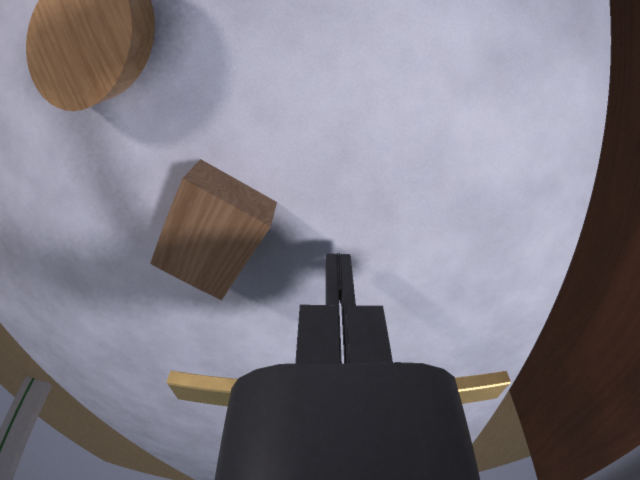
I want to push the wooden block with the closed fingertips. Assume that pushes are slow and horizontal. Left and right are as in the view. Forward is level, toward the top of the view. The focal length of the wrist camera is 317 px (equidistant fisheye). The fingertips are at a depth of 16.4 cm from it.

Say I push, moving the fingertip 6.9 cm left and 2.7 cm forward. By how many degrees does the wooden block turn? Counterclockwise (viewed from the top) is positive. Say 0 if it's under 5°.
42

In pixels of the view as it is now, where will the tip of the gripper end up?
[199, 216]

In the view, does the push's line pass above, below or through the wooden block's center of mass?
Above it

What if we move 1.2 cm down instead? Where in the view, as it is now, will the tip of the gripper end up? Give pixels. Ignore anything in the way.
[337, 246]

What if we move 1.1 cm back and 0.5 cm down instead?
[336, 269]

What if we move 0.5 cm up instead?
[338, 265]
